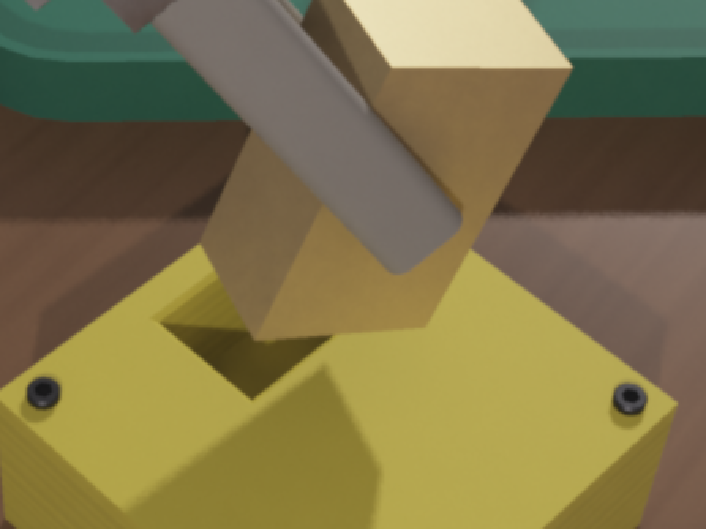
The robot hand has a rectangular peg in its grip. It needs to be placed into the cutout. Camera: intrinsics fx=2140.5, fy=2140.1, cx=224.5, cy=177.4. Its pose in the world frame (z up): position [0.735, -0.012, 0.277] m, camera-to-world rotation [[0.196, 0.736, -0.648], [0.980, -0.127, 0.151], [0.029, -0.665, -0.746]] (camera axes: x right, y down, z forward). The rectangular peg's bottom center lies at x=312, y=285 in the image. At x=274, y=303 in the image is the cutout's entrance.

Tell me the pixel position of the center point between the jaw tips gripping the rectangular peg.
x=381, y=184

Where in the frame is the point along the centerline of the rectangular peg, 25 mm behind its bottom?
x=374, y=165

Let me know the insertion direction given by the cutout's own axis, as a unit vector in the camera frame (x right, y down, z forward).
[-0.03, 0.67, 0.75]

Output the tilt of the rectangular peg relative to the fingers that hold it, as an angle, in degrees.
52

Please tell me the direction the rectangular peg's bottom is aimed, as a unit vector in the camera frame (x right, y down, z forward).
[-0.34, 0.74, 0.58]

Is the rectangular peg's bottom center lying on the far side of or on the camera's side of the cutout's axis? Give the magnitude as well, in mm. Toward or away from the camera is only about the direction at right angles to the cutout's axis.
8.9 mm to the camera's side

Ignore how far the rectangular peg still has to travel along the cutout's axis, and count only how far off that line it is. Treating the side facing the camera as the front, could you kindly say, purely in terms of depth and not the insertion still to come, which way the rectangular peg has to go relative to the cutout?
Toward the back

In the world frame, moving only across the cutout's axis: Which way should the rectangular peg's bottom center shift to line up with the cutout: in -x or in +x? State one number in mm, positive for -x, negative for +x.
+10.2

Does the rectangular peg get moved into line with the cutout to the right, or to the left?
left

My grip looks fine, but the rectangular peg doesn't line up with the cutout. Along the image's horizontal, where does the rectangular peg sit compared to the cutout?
To the right of it.

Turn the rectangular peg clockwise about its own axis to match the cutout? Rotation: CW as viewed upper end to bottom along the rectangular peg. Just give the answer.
No

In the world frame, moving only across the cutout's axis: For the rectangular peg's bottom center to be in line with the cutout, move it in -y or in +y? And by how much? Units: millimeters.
3.1 mm -y

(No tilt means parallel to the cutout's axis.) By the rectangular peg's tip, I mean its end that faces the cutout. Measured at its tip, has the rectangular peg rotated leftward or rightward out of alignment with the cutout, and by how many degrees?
Leftward, 17°

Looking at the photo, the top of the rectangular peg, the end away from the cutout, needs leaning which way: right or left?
left

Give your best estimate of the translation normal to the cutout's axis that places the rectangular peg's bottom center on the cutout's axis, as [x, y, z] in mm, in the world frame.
[-10.2, -3.1, 0.0]

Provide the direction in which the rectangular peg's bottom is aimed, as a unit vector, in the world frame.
[0.10, -0.34, -0.94]

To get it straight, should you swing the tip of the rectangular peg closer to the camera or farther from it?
farther

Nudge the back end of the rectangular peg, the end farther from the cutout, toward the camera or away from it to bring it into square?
Toward the camera
